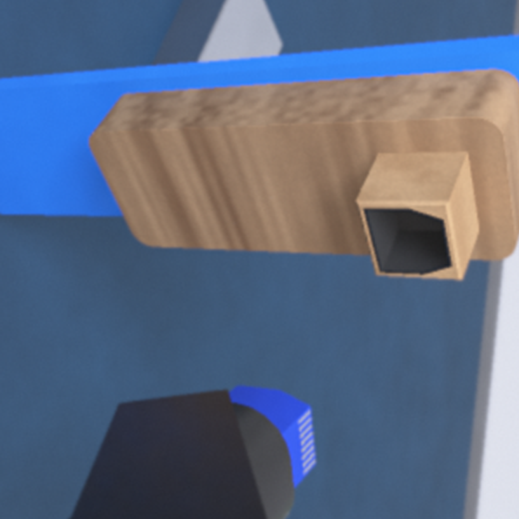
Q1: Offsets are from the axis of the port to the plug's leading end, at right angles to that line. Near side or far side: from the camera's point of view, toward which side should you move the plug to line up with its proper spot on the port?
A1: Near side
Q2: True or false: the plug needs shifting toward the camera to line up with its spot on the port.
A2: True
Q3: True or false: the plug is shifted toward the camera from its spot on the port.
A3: False
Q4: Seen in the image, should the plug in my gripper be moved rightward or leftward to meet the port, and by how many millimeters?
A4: Rightward, 6.8 mm
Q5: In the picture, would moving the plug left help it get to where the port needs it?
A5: No
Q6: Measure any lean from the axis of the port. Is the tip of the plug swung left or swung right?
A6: It's swung right.
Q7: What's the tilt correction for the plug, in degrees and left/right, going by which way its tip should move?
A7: 12° left
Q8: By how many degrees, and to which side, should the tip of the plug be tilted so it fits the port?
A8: 12° to the left
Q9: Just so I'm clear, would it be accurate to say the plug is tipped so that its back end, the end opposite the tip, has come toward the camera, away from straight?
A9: Yes
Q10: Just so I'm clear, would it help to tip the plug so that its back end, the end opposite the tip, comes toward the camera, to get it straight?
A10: No
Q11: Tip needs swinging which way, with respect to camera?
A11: Toward the camera.
